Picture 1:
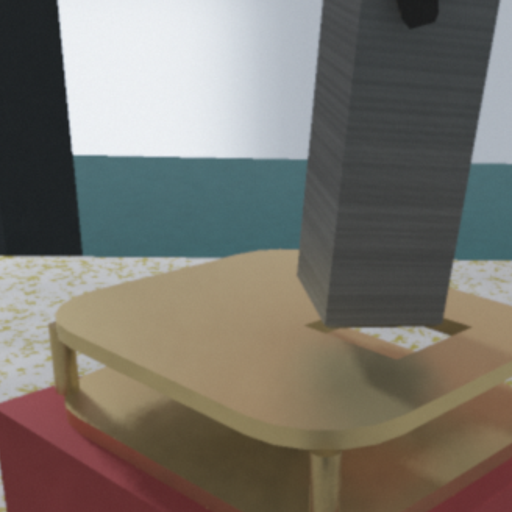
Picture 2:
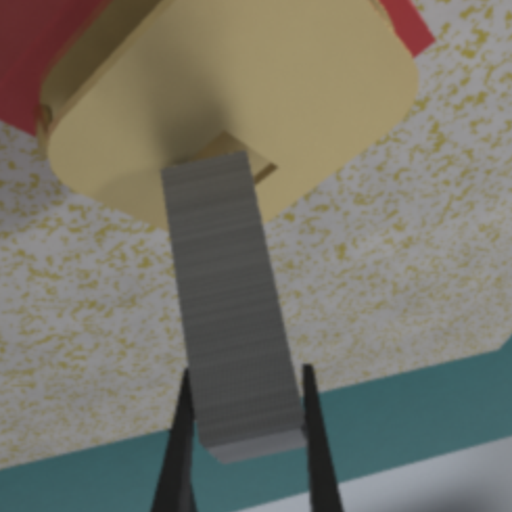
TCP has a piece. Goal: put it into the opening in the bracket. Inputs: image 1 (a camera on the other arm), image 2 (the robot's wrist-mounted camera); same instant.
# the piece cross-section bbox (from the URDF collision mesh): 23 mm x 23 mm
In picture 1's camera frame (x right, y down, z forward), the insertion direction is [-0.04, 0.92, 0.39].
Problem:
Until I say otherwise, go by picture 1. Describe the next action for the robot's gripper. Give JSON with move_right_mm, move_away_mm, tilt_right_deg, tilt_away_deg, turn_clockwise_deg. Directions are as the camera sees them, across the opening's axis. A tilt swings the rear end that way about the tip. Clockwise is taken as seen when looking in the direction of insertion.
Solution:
{"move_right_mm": 4.7, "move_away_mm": 5.2, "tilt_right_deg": -5, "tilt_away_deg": 4, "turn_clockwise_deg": -31}
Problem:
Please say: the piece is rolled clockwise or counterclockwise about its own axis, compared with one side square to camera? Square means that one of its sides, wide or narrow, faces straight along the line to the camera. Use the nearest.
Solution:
counterclockwise
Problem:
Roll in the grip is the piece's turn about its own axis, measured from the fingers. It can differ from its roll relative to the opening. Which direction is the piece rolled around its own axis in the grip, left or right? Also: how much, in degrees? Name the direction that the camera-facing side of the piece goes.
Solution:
right, 6°
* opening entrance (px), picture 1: (388, 326)
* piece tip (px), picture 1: (366, 304)
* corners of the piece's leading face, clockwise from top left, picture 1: (303, 283), (399, 283), (433, 326), (328, 328)
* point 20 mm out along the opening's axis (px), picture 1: (393, 230)
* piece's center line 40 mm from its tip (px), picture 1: (394, 96)
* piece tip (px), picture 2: (211, 181)
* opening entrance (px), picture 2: (222, 175)
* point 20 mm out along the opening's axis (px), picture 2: (239, 229)
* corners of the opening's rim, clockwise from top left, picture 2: (162, 183), (224, 129), (279, 167), (220, 213)
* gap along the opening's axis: 6.3 mm
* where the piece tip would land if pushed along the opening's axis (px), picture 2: (206, 164)
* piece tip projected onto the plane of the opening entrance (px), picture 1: (365, 334)
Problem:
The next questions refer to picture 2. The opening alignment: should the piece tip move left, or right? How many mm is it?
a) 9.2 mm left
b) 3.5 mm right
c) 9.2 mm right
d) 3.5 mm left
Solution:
b
